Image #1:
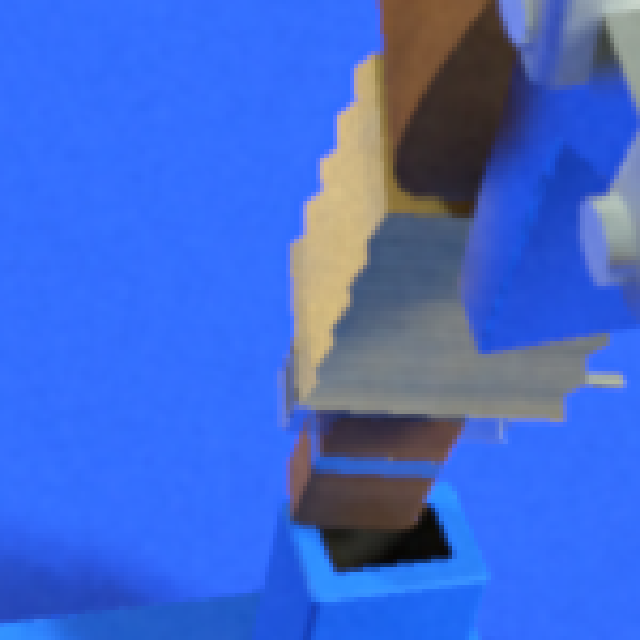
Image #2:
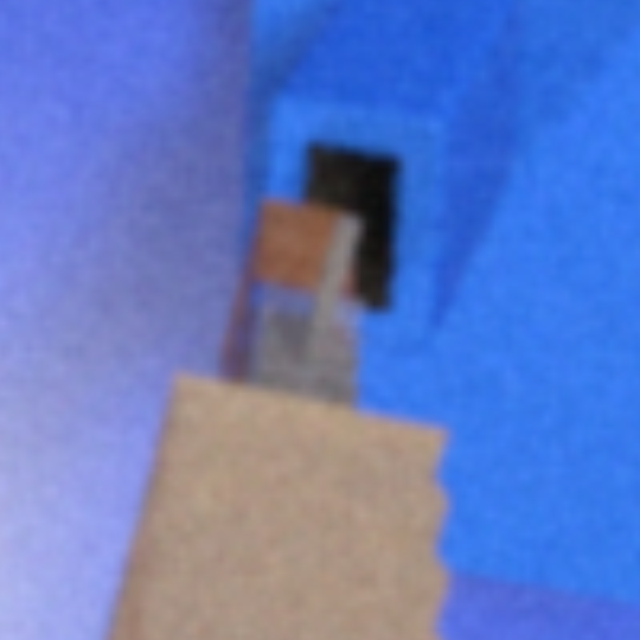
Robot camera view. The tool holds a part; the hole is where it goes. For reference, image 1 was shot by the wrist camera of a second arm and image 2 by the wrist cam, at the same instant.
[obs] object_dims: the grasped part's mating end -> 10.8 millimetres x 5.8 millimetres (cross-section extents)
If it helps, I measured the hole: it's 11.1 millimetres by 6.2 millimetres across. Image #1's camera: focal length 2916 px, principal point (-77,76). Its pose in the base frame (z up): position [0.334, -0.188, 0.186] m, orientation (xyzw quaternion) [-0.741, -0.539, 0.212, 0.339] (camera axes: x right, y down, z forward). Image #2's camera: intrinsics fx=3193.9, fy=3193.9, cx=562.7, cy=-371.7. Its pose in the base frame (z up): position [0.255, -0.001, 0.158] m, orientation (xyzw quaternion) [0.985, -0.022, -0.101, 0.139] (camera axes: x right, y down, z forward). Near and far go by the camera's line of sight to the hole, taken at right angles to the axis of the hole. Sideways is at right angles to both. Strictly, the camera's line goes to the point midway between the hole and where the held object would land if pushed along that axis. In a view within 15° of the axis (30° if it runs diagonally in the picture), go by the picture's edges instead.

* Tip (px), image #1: (344,505)
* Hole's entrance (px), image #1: (384,538)
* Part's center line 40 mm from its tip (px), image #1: (448,281)
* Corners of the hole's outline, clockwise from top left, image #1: (313,518), (433,503), (456,558), (333,574)
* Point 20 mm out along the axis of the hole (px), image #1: (422,387)
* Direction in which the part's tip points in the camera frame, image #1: [-0.08, 0.55, 0.83]
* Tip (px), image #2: (289,264)
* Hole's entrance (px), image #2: (348,228)
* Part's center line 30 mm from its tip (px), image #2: (266,549)
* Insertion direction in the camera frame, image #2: [0.19, -0.28, 0.94]
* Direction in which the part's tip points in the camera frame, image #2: [-0.04, -0.31, 0.95]
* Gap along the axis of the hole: 0.8 mm
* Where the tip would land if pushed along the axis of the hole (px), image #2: (293,258)
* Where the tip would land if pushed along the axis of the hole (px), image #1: (343,510)
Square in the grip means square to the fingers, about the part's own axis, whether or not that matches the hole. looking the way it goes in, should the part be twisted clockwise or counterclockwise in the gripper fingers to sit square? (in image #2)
counterclockwise
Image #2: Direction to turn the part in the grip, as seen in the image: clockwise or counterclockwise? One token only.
counterclockwise
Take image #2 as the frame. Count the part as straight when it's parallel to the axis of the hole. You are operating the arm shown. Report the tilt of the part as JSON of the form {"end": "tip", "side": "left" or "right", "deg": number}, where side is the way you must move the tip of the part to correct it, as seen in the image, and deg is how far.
{"end": "tip", "side": "right", "deg": 13}
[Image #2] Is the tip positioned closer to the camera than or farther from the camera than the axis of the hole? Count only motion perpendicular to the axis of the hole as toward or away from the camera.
Farther
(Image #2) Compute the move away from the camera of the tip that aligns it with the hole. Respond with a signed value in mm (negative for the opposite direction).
-3.8
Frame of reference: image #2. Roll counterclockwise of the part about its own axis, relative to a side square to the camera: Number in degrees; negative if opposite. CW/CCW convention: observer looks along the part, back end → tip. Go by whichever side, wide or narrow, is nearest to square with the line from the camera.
-9
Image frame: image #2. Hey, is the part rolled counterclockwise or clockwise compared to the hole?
Clockwise
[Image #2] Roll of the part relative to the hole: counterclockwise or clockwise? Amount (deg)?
Clockwise, 11 degrees
